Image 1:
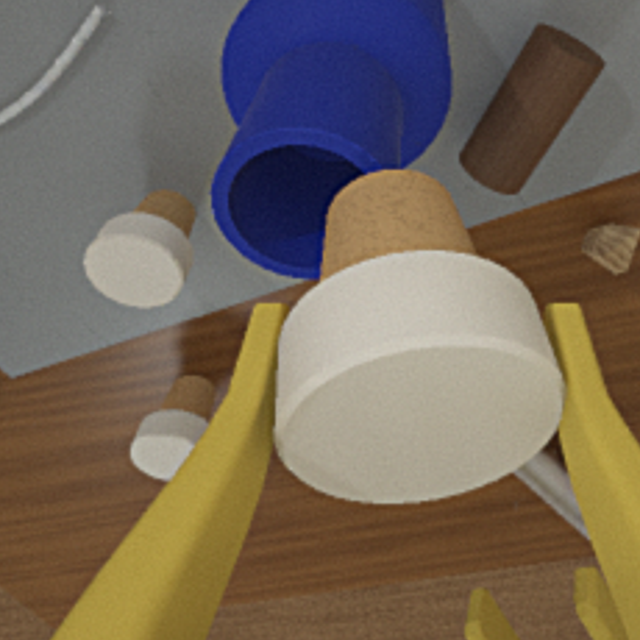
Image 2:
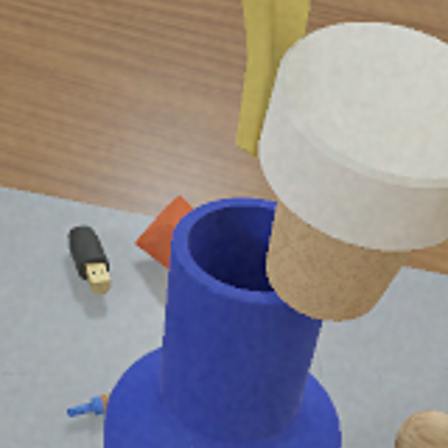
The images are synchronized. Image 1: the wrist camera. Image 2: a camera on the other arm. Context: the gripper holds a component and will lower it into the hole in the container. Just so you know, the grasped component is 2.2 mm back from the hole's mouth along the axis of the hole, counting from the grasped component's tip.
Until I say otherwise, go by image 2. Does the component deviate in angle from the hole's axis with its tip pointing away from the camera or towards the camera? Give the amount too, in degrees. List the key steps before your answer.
If it were straight, the component would be seen about 52° from end-on
It's seen about 45° from end-on
Its tail end leans 52 - 45 = 7° towards the camera, so its tip points away from the camera
Answer: 7° away
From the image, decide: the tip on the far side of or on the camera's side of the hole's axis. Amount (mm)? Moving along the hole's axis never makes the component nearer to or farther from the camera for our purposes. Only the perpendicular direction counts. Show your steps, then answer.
Image 2: tip at (324, 273), hole at (255, 246)
Image 1: tip at (391, 220), hole at (304, 210)
Let g be the gap along the axis, d the offset away from image 2's camera, and s the offset to the right in image 2
s ≈ 15.3 mm
In image 2 it looks -3.0 mm out along the axis: 0.8 g + 0.6 d - 0.03 s = -3.0
In image 1 it looks -2.1 mm out along the axis: 0.6 g - 0.62 d - 0.51 s = -2.1
Solving: g = 2.2 mm, d = -7.1 mm
Answer: 7.1 mm to the camera's side
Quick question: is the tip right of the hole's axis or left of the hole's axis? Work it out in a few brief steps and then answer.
Tip at (324, 273), hole at (255, 246)
Gap along the axis ≈ 2.2 mm
Pushed straight in, it lands at (322, 282)
Its miss has a component of 73.2 px right
Scale that way ≈ 4.79 px/mm
Offset = 73.2 / 4.79 = 15.3 mm
Answer: Right
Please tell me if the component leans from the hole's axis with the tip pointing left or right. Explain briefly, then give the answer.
Tip at (324, 273)
30 mm back along its center line: (372, 159)
If it were straight, that would be at (359, 141)
The difference has a component of 15.5 px right
At about 5.69 px/mm, that's 15.5 / 5.69 = 2.7 mm
Its tail end leans asin(2.7 / 30) = 5° that way, so its tip points left
Answer: Left
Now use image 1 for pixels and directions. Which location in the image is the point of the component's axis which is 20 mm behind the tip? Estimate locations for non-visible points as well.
(404, 301)
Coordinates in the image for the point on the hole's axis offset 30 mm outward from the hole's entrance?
(273, 326)
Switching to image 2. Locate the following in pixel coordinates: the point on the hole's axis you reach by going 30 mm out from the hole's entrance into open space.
(278, 116)
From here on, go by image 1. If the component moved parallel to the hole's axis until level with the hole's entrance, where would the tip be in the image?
(392, 213)
